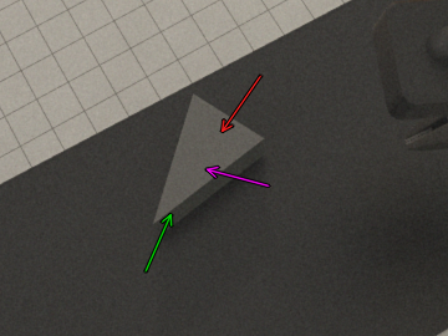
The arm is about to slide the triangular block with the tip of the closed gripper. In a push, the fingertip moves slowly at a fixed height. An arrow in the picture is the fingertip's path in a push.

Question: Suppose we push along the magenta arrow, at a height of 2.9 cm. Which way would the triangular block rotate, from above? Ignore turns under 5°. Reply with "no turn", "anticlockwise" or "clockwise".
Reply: clockwise
